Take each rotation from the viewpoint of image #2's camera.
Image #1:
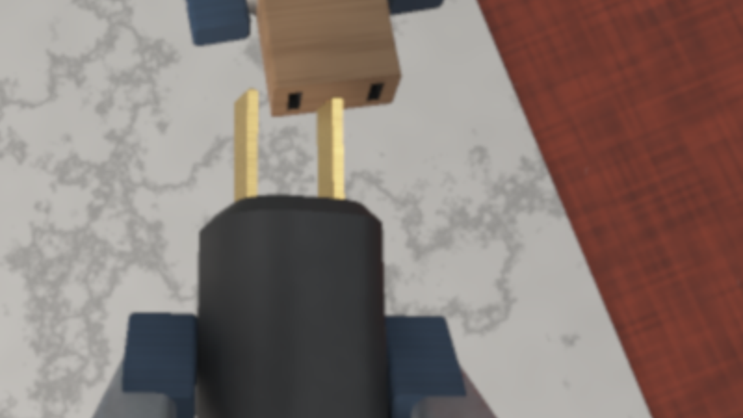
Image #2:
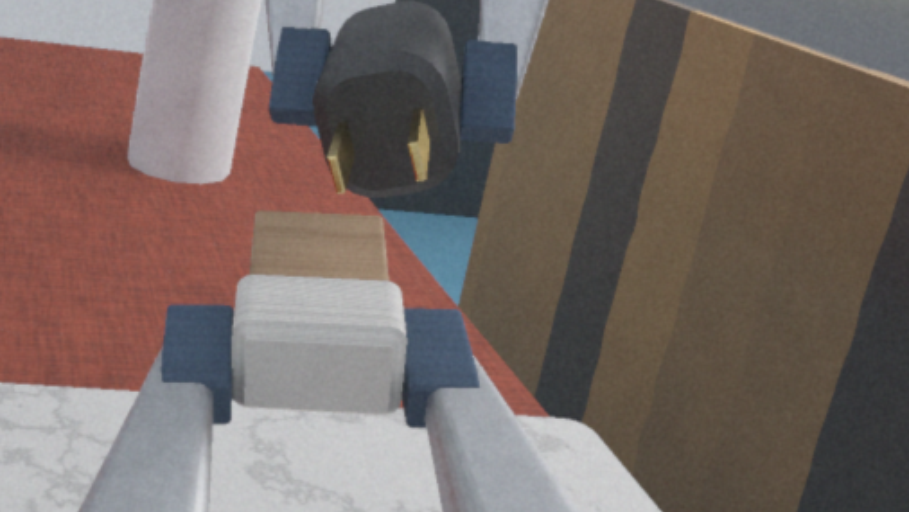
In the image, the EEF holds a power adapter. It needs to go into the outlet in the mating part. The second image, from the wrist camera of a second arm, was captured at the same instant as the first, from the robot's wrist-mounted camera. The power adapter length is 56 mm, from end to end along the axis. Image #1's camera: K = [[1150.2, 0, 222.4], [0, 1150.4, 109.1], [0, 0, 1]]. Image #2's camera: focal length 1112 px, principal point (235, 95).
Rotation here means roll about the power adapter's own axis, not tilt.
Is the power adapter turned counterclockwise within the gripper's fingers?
yes
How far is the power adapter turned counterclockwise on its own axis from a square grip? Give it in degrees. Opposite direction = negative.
16
